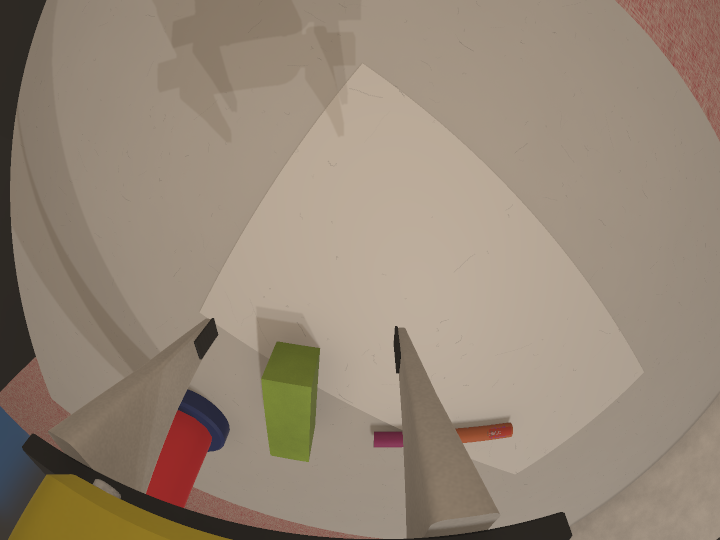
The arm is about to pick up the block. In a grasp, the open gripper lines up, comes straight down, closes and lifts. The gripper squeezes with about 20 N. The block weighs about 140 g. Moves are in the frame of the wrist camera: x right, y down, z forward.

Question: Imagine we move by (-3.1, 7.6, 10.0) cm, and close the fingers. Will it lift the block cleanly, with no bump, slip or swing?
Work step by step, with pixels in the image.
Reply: Open fingertips: (246, 402) and (330, 411)
Their height above the table: 4.6 cm
Way in: clear.
Between the pads: nothing. They close 0.3 cm short of it.
Answer: No.
